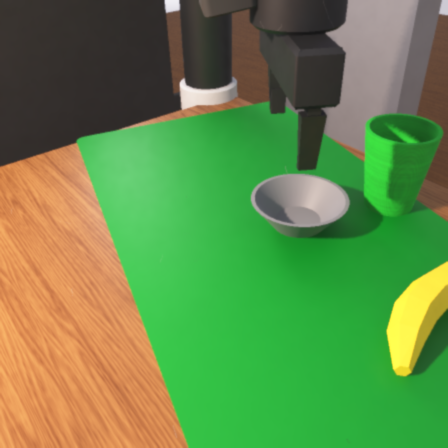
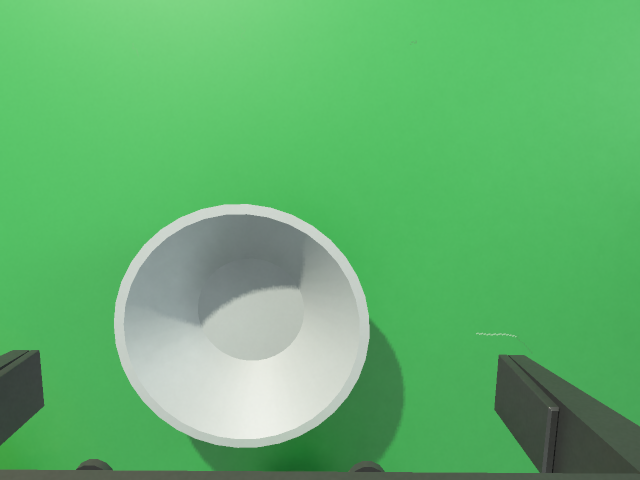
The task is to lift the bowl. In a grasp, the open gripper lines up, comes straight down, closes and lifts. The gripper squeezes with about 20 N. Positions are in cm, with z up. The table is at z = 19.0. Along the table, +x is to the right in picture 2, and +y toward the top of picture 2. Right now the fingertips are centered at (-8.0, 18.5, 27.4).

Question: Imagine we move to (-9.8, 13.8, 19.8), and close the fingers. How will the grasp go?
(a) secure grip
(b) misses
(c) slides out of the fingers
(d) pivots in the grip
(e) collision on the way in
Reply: c

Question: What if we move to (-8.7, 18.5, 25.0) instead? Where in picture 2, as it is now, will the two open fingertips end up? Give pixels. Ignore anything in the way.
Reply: (66, 340) and (442, 344)

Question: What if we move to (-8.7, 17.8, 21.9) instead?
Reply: (113, 327) and (419, 330)

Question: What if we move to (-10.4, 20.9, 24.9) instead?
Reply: (1, 260) and (387, 264)

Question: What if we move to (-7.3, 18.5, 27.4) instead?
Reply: (75, 377) and (527, 381)

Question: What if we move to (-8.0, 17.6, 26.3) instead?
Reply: (68, 391) and (478, 395)
